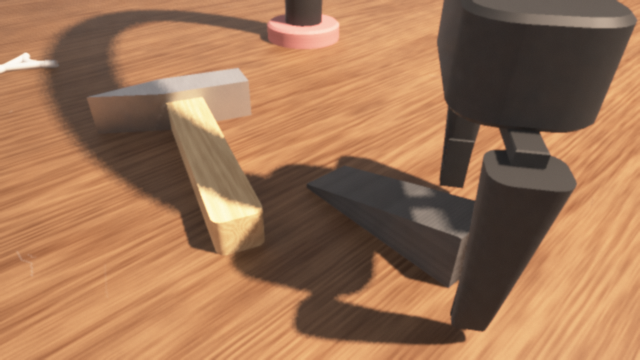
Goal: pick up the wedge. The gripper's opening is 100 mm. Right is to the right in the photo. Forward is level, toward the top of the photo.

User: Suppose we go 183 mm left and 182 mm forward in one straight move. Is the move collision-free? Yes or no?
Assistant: No
